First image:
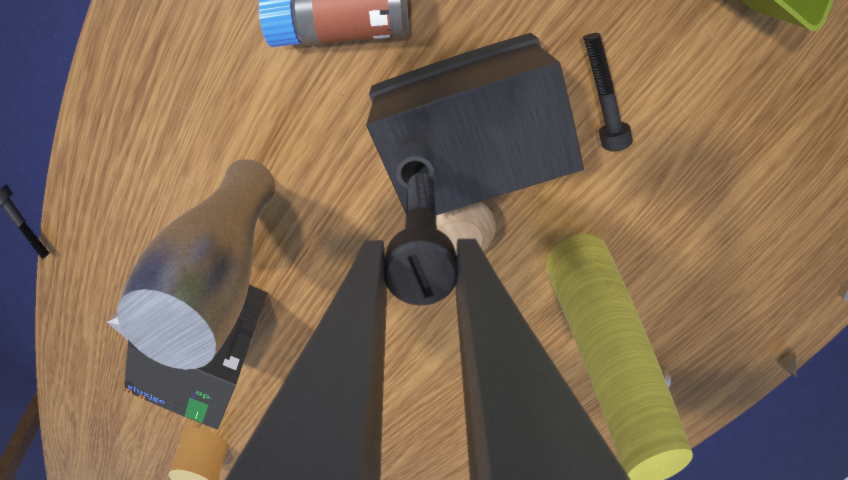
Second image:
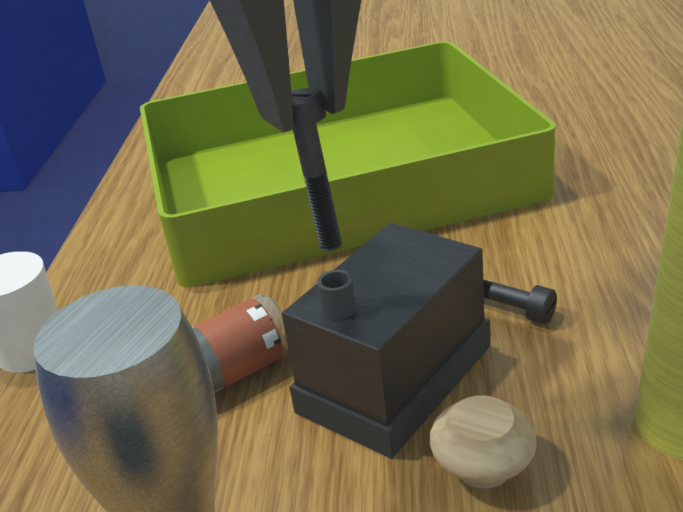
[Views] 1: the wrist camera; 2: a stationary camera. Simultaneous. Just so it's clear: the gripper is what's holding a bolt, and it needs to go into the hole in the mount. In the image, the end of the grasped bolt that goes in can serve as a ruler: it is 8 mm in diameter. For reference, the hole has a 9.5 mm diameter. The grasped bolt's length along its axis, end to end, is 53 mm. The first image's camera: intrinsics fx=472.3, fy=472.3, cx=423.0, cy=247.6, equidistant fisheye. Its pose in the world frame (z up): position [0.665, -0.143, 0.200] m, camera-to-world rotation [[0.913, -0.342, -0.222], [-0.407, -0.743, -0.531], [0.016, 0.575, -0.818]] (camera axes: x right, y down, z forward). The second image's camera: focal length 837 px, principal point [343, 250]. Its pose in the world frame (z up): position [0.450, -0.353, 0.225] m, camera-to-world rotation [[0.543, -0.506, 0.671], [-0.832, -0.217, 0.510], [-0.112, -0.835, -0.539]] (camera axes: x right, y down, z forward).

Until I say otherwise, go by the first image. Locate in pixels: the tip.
[421, 184]

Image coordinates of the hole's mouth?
[415, 173]

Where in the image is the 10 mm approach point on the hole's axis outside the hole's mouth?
[415, 188]

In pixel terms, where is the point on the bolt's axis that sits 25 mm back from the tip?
[420, 218]

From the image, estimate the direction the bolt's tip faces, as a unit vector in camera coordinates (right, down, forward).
[0.00, -0.47, 0.88]

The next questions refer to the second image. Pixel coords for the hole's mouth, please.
[334, 279]

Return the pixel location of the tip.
[331, 245]

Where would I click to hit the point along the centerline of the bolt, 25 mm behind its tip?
[316, 178]

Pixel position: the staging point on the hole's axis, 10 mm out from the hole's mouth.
[331, 255]

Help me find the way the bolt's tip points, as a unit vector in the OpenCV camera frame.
[0.19, 0.87, 0.45]

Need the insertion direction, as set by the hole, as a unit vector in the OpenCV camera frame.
[0.11, 0.83, 0.54]

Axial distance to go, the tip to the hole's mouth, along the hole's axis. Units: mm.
12.1 mm

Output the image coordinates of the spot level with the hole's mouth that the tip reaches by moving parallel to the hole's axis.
[335, 275]

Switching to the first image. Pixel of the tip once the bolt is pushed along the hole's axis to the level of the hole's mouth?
[420, 167]

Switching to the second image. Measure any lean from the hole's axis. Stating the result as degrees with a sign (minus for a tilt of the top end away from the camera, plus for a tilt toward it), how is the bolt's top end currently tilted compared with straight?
-6°

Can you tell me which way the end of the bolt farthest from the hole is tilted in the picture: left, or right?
Left

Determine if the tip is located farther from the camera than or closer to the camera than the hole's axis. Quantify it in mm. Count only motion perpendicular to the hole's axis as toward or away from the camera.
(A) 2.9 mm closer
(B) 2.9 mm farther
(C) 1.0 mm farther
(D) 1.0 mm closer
B

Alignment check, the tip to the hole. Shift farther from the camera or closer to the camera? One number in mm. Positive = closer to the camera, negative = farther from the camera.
+2.9

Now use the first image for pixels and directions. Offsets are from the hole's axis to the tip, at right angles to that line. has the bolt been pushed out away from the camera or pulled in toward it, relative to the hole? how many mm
pulled in toward the camera, 2.4 mm

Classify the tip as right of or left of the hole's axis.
right

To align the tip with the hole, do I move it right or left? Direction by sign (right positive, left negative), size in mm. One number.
-1.8
